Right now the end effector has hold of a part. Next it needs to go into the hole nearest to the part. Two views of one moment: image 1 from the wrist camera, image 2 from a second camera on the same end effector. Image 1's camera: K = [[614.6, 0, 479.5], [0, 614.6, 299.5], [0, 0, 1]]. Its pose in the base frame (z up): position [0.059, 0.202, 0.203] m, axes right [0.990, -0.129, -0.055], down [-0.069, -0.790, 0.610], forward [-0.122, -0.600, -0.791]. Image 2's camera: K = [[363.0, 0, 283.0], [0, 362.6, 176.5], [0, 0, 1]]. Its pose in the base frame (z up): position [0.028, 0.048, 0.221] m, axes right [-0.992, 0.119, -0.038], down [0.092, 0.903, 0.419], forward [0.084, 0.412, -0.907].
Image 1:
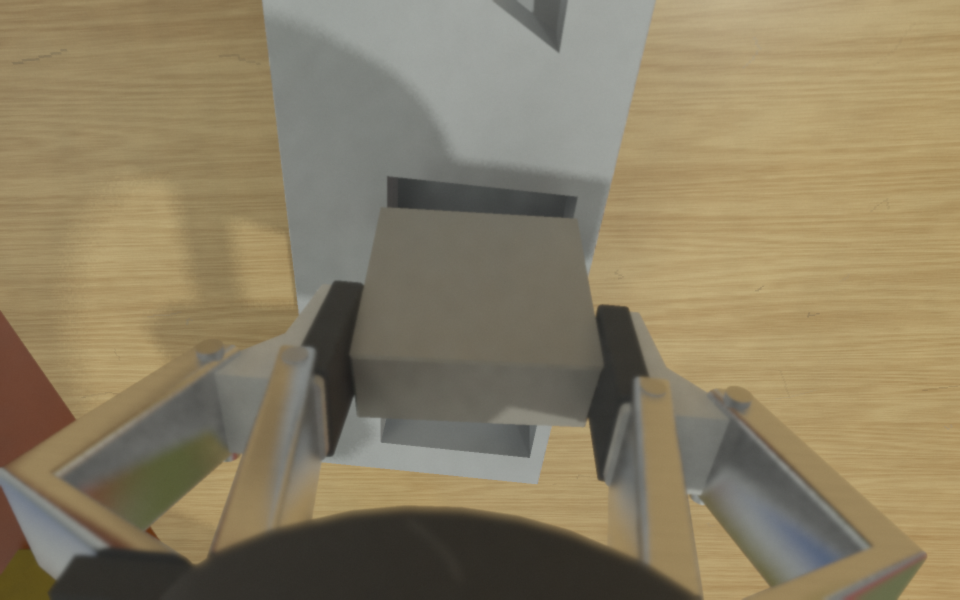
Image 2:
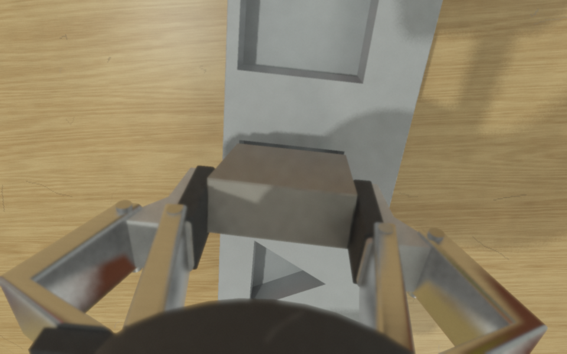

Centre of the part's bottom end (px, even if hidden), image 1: [477, 243]
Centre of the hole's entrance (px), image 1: [479, 221]
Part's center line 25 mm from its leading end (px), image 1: [476, 308]
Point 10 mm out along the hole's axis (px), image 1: [476, 240]
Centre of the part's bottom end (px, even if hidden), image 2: [289, 169]
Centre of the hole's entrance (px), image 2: [289, 165]
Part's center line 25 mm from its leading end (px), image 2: [284, 188]
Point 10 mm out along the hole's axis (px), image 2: [289, 174]
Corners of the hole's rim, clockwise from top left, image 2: [239, 139], [344, 151], [337, 190], [237, 179]
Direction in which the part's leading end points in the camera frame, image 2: [0.09, -0.32, 0.94]
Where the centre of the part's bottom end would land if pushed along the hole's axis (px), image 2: [289, 162]
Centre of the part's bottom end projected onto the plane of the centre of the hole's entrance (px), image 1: [479, 226]
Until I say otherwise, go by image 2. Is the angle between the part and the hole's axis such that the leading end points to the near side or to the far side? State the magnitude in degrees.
6 deg to the far side
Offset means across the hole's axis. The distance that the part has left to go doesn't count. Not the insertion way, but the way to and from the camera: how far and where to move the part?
1.7 mm farther from the camera
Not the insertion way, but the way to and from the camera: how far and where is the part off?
1.7 mm too close to the camera
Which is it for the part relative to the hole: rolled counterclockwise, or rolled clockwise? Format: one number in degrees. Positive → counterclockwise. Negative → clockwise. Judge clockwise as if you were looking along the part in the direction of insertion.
1
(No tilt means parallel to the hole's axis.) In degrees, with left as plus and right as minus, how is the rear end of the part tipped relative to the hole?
+3°
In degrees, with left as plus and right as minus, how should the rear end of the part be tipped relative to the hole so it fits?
-3°
